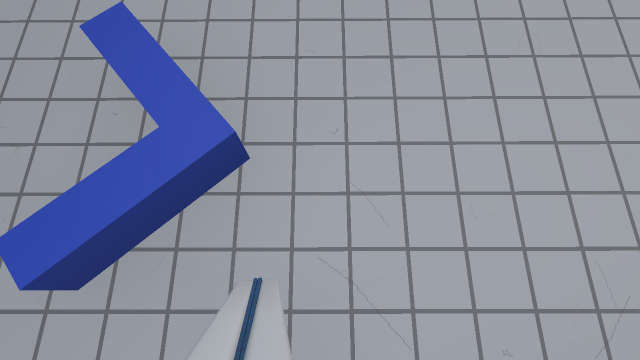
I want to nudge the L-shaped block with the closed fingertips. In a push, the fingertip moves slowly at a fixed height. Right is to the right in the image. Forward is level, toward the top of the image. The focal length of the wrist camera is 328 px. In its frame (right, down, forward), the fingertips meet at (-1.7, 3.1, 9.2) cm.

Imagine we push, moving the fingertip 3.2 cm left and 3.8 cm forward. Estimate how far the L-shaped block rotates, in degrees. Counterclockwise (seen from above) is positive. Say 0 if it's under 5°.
0

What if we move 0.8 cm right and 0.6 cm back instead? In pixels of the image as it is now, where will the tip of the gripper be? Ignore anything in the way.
(287, 312)
